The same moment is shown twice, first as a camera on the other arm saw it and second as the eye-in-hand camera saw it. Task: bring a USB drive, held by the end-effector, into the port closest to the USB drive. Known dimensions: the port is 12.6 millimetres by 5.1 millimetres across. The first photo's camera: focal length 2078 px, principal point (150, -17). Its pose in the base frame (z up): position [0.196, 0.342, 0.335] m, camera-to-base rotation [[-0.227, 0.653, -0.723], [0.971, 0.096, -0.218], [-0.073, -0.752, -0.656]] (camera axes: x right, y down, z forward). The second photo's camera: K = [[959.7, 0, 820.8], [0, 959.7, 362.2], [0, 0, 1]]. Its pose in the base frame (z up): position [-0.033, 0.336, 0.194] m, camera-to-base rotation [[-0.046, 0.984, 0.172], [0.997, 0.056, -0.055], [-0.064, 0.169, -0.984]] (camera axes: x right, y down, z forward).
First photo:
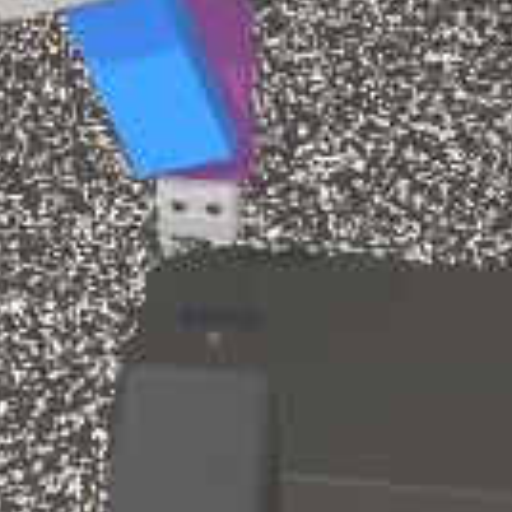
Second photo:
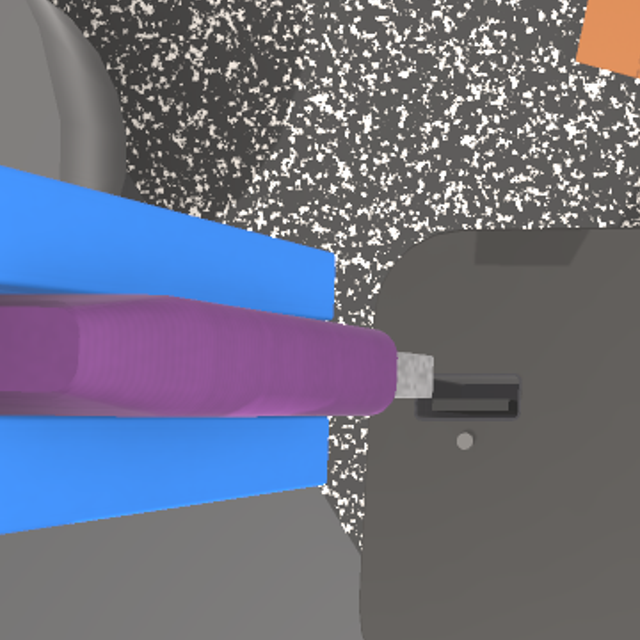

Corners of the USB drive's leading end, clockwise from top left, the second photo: (325, 354), (434, 355), (433, 398), (324, 396)
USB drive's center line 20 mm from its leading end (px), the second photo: (256, 367)
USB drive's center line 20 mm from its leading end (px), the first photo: (196, 120)
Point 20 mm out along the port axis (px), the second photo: (382, 383)
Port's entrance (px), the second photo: (467, 397)
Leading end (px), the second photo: (379, 376)
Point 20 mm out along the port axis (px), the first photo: (217, 209)
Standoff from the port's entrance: 15.1 mm
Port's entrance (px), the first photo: (219, 318)
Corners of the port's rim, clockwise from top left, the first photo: (182, 305), (261, 312), (257, 331), (176, 324)
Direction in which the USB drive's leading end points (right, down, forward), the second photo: [0.07, 0.05, 1.00]
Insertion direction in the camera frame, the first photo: [0.03, 0.90, 0.43]
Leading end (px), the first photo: (199, 230)
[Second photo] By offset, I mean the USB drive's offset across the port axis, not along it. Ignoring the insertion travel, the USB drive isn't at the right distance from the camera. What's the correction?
Bring it closer to the camera.
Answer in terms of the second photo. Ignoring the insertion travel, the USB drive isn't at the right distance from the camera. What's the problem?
It's too far from the camera.
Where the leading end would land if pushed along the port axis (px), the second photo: (444, 387)
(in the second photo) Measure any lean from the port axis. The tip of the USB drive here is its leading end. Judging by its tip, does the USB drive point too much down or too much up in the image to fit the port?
up
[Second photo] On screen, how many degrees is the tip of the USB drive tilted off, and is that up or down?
2.9°, up
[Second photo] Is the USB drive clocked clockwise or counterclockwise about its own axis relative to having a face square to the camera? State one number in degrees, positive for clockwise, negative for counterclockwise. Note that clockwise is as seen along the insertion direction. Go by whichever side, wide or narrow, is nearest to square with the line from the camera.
-3.3
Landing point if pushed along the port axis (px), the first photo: (201, 312)
